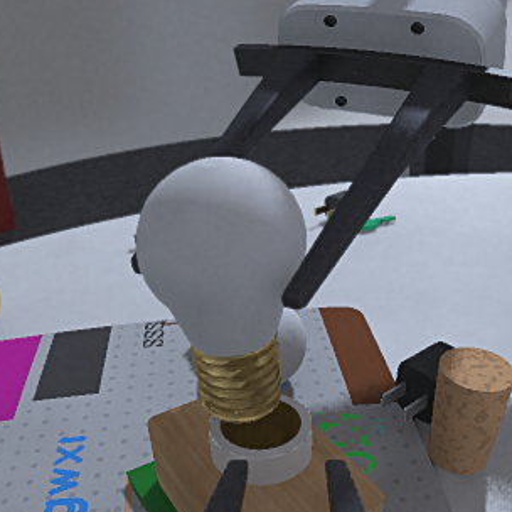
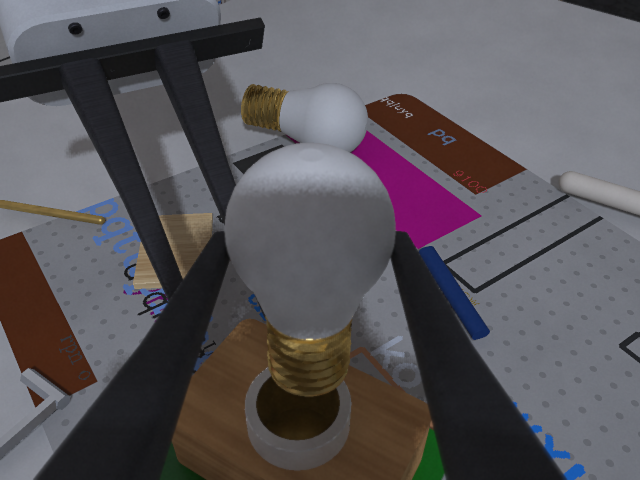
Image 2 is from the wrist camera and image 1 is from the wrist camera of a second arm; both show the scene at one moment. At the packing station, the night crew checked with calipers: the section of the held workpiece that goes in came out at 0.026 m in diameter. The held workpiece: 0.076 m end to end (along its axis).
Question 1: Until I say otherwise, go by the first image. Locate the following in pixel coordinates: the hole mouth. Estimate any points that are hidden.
(260, 422)
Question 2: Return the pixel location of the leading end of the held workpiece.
(241, 397)
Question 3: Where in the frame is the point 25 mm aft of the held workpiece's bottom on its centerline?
(232, 331)
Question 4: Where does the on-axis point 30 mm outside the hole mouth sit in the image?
(257, 345)
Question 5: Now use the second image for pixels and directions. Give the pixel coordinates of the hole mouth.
(298, 401)
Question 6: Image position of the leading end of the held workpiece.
(308, 365)
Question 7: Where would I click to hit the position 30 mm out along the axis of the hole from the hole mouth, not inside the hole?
(296, 345)
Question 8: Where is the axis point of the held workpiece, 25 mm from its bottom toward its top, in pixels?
(309, 308)
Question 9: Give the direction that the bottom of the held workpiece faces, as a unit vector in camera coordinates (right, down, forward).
[-0.02, 0.79, 0.61]
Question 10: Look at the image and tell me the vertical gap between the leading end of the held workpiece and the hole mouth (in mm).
13
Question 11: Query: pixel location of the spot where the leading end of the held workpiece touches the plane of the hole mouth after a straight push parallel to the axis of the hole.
(308, 388)
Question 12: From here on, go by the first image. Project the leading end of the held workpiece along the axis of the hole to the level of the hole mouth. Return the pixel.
(243, 428)
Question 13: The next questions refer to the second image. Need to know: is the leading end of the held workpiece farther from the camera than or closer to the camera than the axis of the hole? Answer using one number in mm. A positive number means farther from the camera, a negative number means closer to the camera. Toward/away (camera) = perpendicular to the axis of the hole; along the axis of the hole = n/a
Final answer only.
5
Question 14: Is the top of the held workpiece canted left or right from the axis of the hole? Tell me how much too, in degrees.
1° right
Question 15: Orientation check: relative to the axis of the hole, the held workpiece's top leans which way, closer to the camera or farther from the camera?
Farther
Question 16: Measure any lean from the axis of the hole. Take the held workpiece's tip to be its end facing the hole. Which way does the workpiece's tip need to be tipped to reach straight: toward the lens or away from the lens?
Away from the lens, by 5°.
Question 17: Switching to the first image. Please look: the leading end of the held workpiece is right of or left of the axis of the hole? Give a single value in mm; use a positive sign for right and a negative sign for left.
-6
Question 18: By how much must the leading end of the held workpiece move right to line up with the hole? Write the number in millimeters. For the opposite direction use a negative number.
6
